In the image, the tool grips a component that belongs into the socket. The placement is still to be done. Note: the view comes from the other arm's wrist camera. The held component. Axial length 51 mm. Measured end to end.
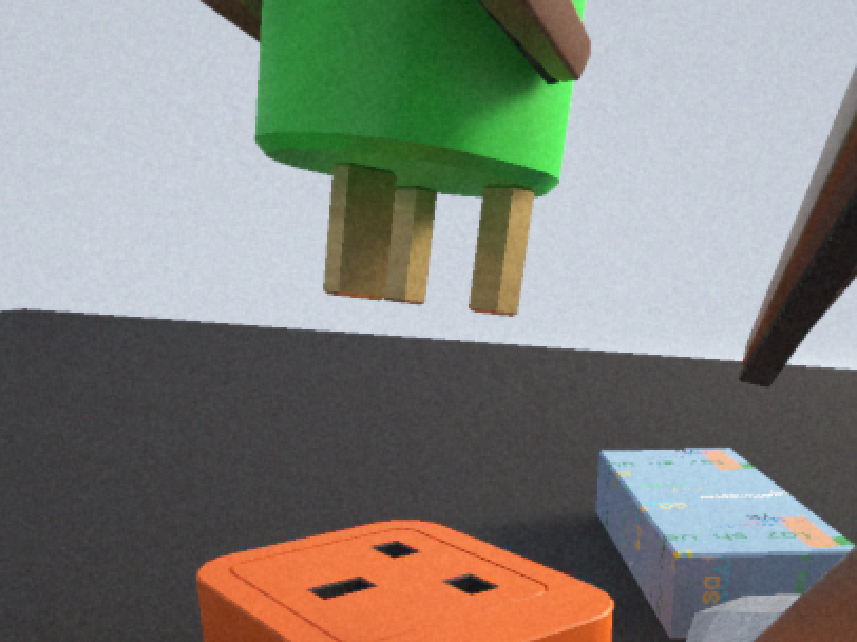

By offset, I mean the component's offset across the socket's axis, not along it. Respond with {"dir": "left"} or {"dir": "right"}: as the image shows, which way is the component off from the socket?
{"dir": "right"}

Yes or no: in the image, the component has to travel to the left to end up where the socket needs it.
Yes

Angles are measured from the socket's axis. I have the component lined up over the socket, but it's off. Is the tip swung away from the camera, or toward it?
Toward the camera.

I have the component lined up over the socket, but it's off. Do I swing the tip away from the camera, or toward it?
Away from the camera.

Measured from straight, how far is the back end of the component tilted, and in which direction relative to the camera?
4°, away from the camera

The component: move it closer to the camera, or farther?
Closer

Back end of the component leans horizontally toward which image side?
Right

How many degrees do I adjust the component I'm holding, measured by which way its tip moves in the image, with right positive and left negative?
8°

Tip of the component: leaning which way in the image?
Left
